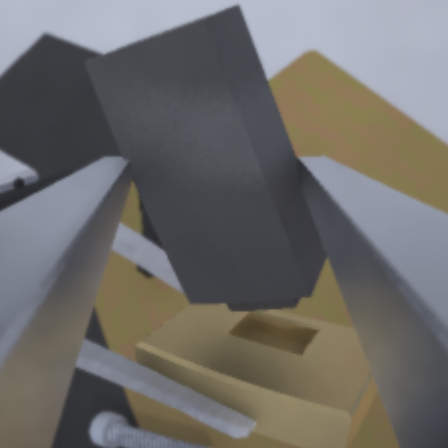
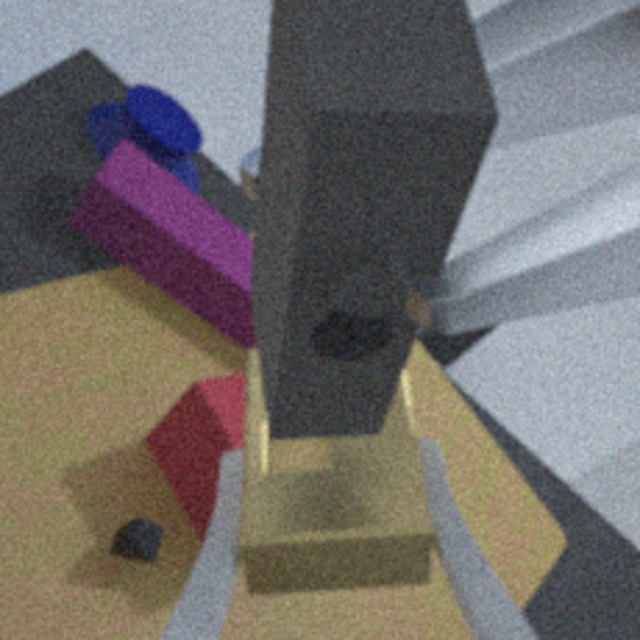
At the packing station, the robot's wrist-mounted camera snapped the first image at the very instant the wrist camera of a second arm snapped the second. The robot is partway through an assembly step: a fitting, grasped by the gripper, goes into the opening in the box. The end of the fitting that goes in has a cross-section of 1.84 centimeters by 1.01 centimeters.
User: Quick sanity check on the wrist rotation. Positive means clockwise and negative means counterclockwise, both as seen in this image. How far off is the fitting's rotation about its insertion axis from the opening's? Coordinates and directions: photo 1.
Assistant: -6.3°

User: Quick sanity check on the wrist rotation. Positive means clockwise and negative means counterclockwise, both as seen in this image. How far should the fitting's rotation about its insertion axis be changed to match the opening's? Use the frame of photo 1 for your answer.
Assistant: 6.3°

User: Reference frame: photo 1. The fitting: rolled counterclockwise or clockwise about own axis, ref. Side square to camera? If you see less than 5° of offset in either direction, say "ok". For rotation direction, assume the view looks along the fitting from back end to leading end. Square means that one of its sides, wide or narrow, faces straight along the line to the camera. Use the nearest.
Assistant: Clockwise

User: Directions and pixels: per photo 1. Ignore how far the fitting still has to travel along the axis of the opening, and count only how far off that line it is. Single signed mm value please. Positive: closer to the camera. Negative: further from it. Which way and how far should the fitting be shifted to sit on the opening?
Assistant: -2.6

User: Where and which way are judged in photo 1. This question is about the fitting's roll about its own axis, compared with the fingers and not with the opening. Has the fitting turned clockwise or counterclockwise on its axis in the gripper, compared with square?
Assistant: Clockwise

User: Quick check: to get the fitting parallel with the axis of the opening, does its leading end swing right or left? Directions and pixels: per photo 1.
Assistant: Left
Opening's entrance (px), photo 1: [273, 330]
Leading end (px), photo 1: [269, 298]
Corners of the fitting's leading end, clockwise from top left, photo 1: [245, 290], [306, 284], [296, 307], [232, 311]
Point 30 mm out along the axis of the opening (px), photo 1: [278, 236]
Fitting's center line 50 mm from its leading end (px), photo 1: [198, 126]
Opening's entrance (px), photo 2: [298, 432]
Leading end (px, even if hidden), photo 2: [308, 381]
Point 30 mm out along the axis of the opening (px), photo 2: [284, 301]
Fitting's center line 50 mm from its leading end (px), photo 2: [351, 172]
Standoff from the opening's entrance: 12.7 mm
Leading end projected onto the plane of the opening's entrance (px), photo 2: [313, 432]
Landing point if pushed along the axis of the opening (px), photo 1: [267, 336]
